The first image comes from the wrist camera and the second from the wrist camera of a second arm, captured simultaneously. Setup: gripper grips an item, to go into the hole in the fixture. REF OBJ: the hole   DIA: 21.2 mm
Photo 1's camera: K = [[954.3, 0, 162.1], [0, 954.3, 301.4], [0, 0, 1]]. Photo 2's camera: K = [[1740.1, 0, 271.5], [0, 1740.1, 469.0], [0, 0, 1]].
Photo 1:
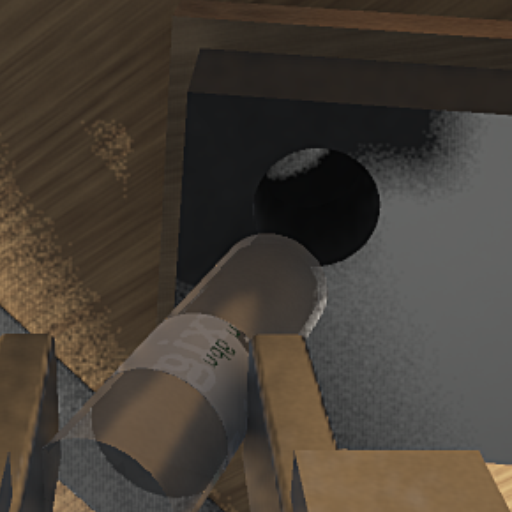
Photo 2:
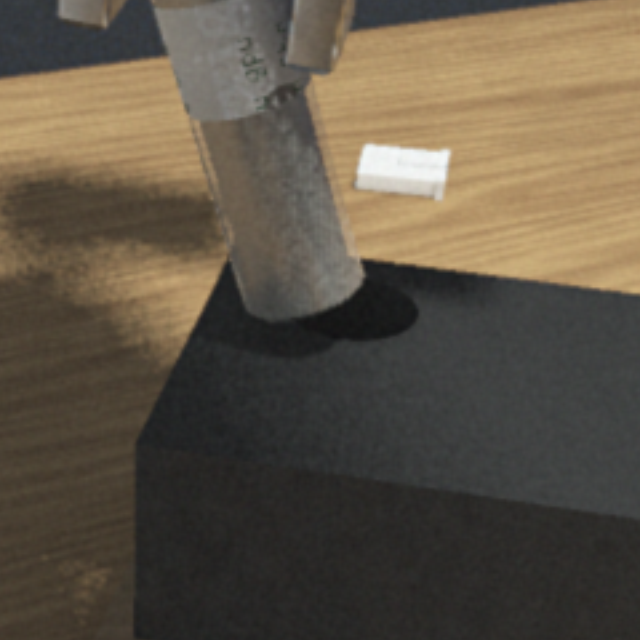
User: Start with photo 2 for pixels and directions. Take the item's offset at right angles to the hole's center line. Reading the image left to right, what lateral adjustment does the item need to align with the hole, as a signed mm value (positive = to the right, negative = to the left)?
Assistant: +7 mm
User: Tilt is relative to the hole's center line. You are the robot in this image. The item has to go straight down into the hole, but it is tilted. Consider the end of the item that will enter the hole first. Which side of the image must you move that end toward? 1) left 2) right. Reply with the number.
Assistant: 1
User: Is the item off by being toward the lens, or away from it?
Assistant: Toward the lens, 10 mm.
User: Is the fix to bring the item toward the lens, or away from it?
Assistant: Away from the lens, 10 mm.
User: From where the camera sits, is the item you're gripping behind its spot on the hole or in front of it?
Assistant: In front
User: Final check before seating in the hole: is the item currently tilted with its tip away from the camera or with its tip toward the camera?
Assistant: It is tilted with its tip 2° toward the camera.
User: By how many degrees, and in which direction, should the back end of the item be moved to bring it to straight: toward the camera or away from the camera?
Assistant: 2°, toward the camera
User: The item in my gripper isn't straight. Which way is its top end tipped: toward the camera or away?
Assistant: Away from the camera.
